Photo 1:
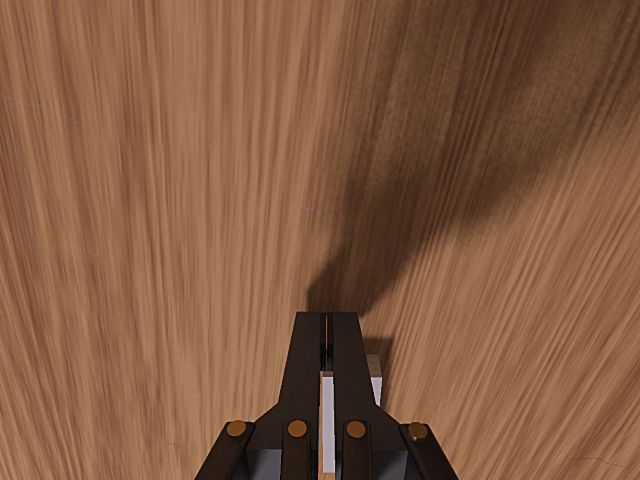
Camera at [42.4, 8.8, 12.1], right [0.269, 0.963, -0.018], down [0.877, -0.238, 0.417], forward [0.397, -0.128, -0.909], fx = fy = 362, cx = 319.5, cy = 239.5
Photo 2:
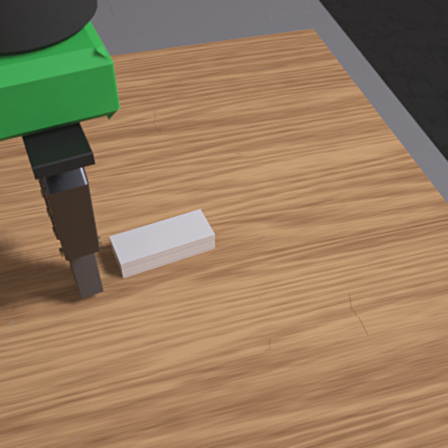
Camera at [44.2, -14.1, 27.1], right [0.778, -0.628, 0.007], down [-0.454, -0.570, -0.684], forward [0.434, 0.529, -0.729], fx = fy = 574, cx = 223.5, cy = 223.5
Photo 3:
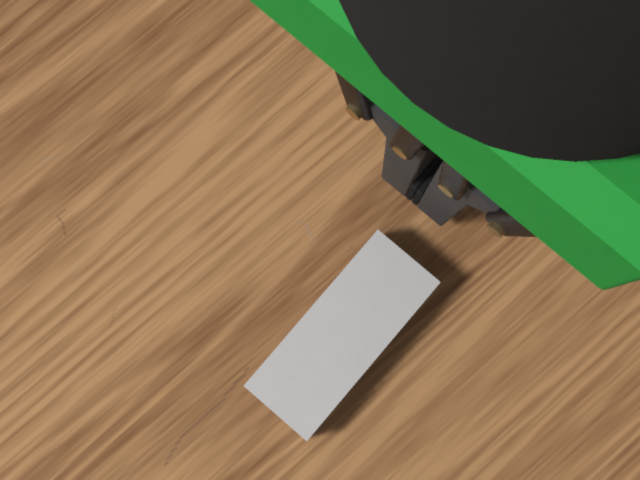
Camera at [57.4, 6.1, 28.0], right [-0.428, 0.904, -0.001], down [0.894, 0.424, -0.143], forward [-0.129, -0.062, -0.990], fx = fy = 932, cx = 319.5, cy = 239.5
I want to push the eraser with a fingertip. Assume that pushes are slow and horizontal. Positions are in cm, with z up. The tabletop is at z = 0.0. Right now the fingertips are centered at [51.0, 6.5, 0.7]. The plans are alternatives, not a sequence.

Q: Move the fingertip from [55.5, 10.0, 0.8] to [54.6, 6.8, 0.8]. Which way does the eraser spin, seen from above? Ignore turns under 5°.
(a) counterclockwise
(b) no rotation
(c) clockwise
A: a

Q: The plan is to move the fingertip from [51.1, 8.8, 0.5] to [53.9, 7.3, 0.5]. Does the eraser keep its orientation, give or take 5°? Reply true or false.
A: true

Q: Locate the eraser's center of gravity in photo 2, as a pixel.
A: [163, 242]
